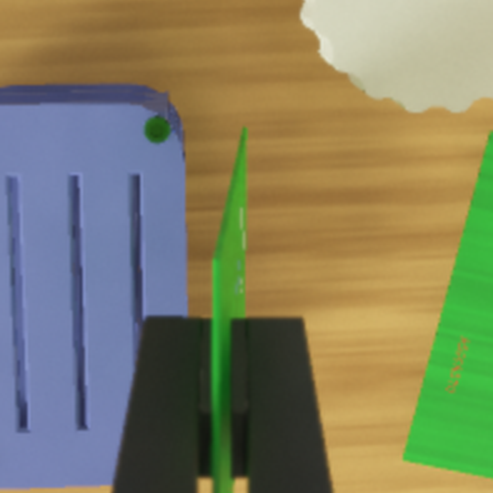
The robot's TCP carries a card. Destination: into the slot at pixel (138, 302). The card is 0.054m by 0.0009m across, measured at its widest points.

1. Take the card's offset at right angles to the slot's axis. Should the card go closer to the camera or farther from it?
Farther
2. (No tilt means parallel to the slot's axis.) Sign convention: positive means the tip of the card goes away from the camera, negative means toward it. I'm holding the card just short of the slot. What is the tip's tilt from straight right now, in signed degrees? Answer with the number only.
-2
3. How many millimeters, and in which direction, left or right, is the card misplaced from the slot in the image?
21.6 mm, right
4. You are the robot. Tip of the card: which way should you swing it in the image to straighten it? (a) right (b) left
b
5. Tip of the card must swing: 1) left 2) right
1
